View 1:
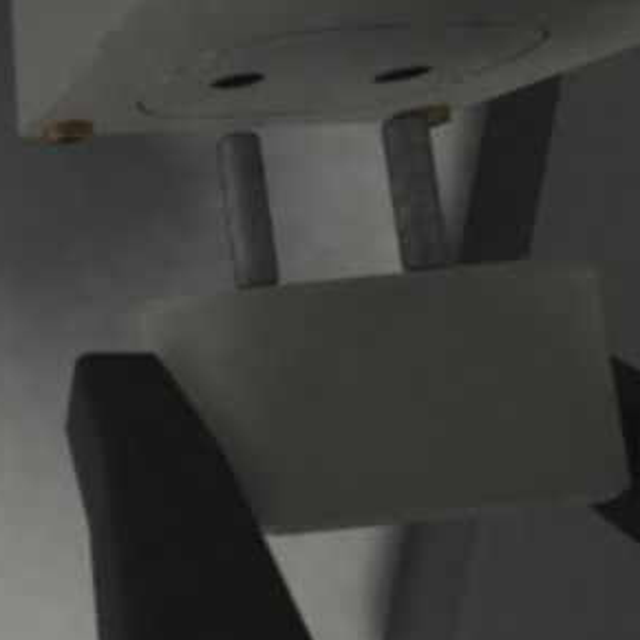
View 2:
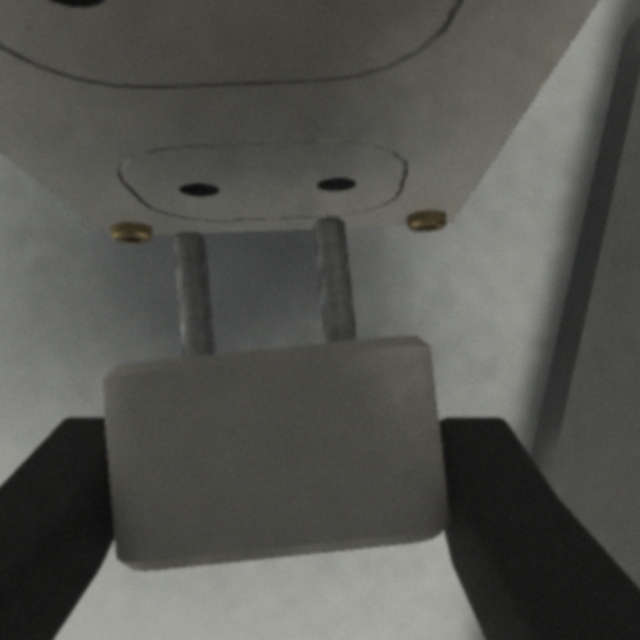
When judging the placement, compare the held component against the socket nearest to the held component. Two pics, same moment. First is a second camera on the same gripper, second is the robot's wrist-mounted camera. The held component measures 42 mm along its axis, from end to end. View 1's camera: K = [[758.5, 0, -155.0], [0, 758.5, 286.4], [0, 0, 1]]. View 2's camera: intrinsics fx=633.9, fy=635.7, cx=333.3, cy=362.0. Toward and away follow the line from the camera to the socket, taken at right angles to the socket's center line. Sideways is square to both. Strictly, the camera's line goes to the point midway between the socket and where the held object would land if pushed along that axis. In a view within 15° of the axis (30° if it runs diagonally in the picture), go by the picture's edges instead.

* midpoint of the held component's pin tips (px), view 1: (320, 126)
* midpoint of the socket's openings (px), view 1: (319, 78)
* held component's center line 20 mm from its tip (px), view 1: (345, 301)
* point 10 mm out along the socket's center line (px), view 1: (326, 163)
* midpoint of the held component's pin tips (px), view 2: (258, 228)
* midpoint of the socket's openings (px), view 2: (268, 187)
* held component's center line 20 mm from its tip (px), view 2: (273, 375)
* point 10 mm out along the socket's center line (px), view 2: (270, 259)
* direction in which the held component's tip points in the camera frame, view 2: [-0.10, -0.99, 0.06]
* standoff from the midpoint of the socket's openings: 6.0 mm
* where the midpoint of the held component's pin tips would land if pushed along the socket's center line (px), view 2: (257, 184)
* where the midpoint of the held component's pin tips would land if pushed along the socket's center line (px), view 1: (315, 74)

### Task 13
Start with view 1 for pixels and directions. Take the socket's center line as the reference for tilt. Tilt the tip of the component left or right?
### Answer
Right

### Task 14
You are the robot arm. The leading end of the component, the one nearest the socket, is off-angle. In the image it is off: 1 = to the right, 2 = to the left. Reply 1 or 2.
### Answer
2

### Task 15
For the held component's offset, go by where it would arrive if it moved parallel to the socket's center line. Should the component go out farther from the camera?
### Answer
Yes

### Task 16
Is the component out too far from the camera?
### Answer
No

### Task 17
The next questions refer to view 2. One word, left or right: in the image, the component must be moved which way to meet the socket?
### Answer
right

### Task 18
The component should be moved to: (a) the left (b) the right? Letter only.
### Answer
b
